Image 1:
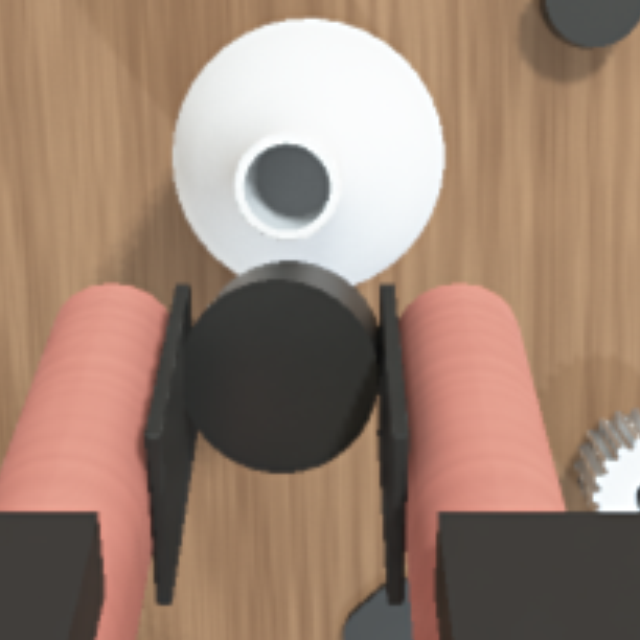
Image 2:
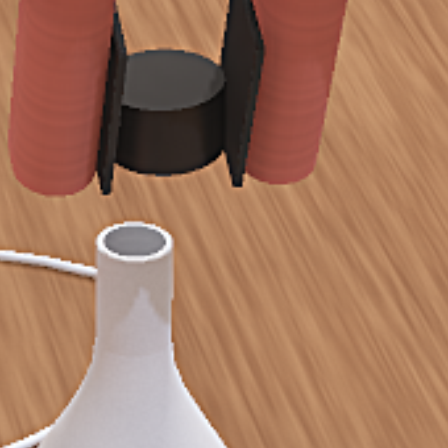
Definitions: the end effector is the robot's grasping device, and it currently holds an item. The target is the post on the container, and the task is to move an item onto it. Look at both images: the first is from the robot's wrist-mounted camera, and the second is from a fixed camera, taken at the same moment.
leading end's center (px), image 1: [290, 351]
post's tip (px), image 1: [287, 187]
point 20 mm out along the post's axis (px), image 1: [276, 202]
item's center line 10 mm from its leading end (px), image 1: [280, 374]
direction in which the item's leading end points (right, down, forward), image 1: [0.07, -0.23, 0.97]
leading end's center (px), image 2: [164, 145]
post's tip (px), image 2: [134, 241]
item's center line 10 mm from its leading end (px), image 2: [162, 88]
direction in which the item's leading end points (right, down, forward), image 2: [0.00, 0.82, 0.57]
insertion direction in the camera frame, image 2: [-0.03, 0.84, 0.53]
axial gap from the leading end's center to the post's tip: 25.2 mm
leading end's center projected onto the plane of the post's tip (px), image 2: [162, 286]
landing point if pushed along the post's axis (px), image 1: [302, 311]

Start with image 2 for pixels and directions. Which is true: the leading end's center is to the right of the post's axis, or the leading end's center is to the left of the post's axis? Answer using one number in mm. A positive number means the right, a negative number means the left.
4.5

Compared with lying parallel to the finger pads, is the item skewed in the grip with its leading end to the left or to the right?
right

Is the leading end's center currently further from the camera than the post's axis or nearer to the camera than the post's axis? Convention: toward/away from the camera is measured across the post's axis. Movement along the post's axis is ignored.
nearer

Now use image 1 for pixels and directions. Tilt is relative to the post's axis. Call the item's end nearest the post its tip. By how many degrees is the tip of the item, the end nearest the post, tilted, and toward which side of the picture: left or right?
3° to the right
